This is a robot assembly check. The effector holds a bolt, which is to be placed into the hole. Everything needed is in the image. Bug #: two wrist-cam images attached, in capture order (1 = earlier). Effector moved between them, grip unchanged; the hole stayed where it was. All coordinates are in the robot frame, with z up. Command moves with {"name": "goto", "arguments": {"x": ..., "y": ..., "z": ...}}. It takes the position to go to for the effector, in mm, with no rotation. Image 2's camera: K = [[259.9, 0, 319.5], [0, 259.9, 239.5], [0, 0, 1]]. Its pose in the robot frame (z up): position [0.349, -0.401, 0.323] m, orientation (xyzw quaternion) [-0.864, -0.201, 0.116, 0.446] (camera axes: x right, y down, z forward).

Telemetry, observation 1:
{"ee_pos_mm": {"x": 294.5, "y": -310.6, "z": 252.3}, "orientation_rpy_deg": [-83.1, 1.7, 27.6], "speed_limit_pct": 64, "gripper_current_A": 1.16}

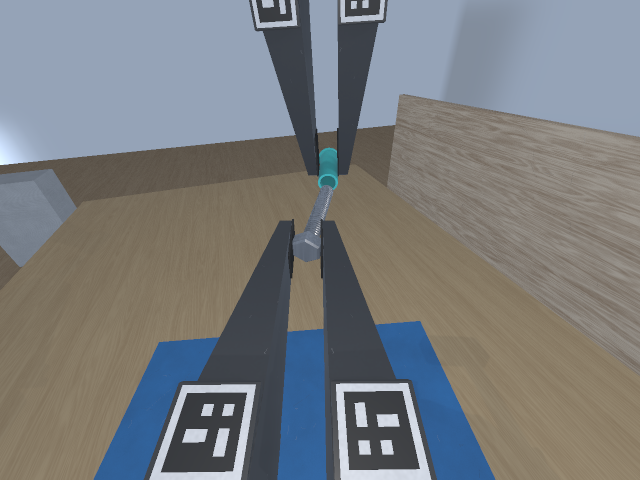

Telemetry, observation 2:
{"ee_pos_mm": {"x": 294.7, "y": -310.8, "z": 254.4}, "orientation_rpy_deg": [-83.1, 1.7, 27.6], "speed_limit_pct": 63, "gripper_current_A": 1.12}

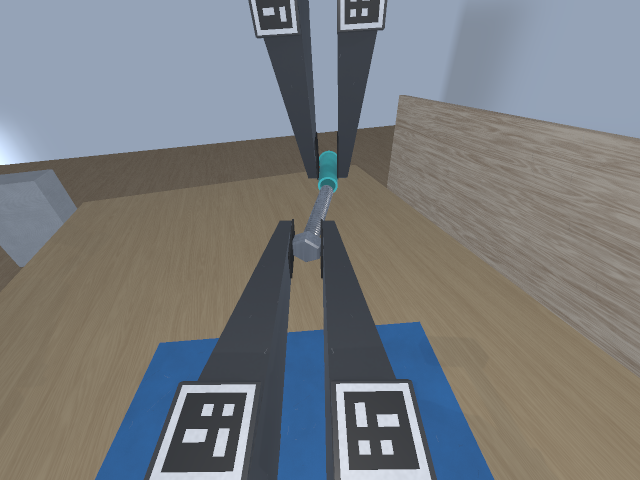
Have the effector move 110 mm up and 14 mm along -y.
{"name": "goto", "arguments": {"x": 294.7, "y": -324.8, "z": 364.4}}

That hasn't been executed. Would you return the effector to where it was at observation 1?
{"name": "goto", "arguments": {"x": 294.5, "y": -310.6, "z": 252.3}}
